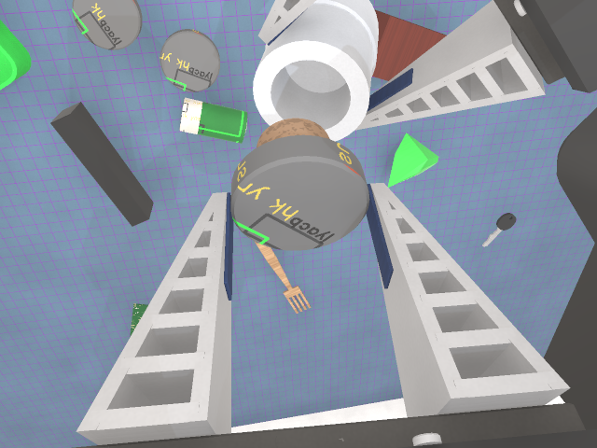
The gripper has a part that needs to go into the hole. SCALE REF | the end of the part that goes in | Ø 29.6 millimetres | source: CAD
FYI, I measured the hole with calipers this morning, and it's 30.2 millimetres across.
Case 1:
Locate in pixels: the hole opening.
x=310, y=98

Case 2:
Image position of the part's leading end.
x=293, y=148

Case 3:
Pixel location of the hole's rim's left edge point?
x=271, y=87

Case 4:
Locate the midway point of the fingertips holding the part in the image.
x=299, y=198

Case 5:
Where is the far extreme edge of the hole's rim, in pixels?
x=302, y=129

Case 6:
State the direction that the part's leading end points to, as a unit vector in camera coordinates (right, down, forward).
[-0.08, -0.77, 0.64]

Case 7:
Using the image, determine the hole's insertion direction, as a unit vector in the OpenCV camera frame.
[0.16, -0.76, 0.63]

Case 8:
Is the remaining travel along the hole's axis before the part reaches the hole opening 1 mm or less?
No

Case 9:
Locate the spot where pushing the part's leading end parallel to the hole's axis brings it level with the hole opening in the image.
x=305, y=104

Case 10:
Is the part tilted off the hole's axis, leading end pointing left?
Yes

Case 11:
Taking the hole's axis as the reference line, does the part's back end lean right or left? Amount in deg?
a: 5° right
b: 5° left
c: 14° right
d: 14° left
c

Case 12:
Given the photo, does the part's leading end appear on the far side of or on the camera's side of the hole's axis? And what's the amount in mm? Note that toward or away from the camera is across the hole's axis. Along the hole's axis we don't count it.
Far side, 3.4 mm

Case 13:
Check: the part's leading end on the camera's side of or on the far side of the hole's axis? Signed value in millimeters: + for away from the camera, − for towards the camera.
3.4
